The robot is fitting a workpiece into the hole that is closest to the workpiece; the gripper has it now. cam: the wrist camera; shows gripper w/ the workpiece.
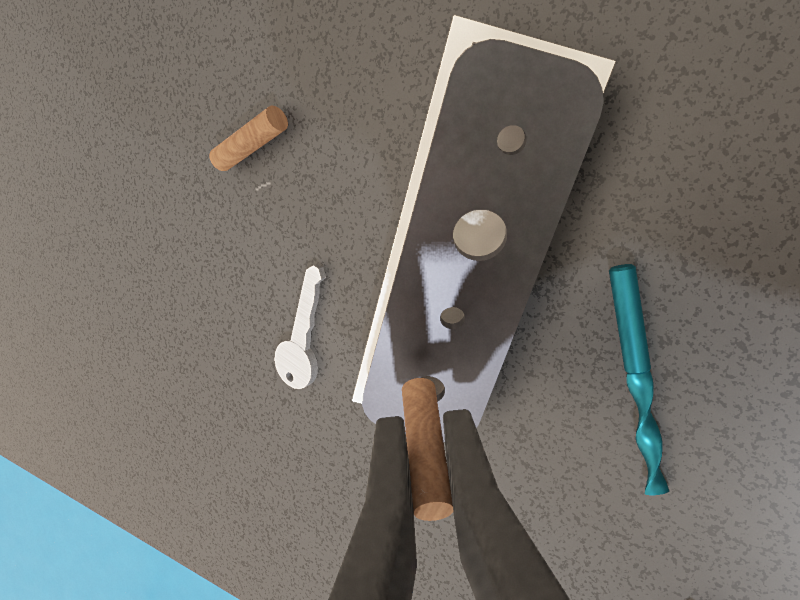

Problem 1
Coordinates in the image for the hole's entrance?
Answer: (428, 390)
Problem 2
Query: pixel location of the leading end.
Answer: (418, 388)
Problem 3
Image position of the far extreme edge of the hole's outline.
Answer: (427, 404)
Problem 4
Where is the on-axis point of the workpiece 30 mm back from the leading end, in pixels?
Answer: (431, 494)
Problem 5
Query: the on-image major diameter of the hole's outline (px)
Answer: 34 px
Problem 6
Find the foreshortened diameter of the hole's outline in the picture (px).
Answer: 28 px
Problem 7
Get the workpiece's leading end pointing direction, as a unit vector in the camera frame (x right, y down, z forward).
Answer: [-0.08, -0.69, 0.72]
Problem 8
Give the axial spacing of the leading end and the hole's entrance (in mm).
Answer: 7.9 mm
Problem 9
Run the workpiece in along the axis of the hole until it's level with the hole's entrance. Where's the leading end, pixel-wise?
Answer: (419, 372)
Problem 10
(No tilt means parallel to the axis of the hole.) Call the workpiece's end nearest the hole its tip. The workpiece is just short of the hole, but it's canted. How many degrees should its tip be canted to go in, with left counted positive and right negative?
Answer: -8°
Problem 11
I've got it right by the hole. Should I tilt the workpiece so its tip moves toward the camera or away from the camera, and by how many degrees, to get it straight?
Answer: Tip away from the camera, 18°
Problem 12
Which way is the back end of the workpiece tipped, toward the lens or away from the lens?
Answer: Away from the lens
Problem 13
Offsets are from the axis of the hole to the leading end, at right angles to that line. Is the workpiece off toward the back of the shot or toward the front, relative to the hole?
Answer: Toward the front
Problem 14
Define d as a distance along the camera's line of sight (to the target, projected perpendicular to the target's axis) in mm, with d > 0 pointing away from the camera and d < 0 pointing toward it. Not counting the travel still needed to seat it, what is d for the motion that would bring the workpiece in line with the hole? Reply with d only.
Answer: 5.9
